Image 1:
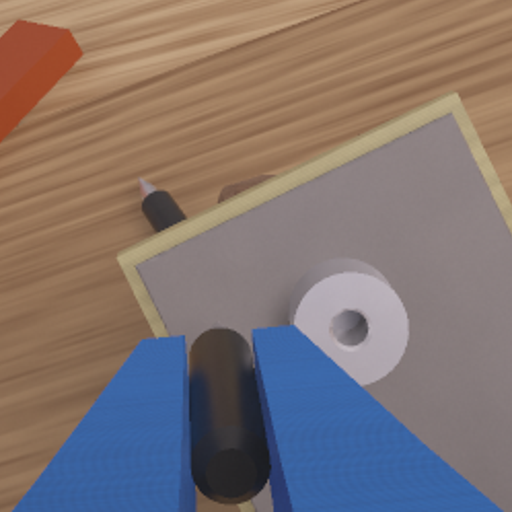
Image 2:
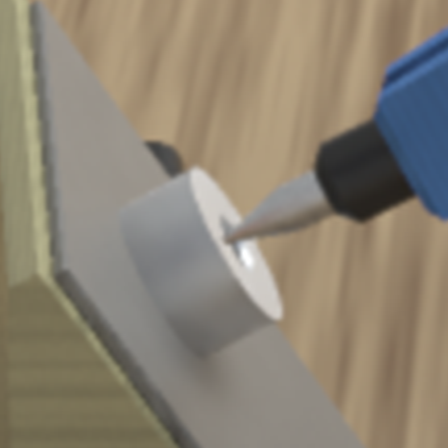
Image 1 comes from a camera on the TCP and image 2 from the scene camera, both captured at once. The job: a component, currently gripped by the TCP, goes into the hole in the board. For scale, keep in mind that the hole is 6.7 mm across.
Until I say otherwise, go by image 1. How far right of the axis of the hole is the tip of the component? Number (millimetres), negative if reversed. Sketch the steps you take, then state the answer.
Tip at (217, 324), hole at (351, 329)
Gap along the axis ≈ 3.9 mm
Pushed straight in, it lands at (216, 317)
Its miss has a component of 126.6 px left
Scale that way ≈ 5.38 px/mm
Offset = 126.6 / 5.38 = 23.5 mm
Answer: -23.5
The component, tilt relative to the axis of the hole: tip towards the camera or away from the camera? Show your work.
If it were straight, the component would be seen about 18° from end-on
It's seen about 21° from end-on
Its back end leans 21 - 18 = 3° away from the camera, so its tip points towards the camera
Answer: Towards
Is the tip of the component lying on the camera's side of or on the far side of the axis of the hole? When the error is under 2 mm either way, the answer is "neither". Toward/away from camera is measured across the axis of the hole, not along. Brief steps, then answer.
Image 1: tip at (217, 324), hole at (351, 329)
Image 2: tip at (224, 241), hole at (236, 243)
Let g be the gap along the axis, d the offset away from image 1's camera, and s the offset to the right in image 1
s ≈ -23.5 mm
In image 1 it looks -10.5 mm out along the axis: 0.35 g + 0.92 d + 0.17 s = -10.5
In image 2 it looks -1.1 mm out along the axis: 0.98 g + 0.06 d + 0.19 s = -1.1
Solving: g = 4.0 mm, d = -8.6 mm
Answer: Camera's side
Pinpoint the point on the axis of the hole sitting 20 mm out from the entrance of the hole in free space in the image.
(370, 370)
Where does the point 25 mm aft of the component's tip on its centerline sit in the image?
(222, 383)
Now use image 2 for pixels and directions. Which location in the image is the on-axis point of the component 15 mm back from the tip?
(337, 185)
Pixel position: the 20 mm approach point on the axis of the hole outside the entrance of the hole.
(377, 167)
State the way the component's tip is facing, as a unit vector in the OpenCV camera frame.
[-0.83, 0.47, 0.30]
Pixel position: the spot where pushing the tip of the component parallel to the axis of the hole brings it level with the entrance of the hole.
(195, 256)
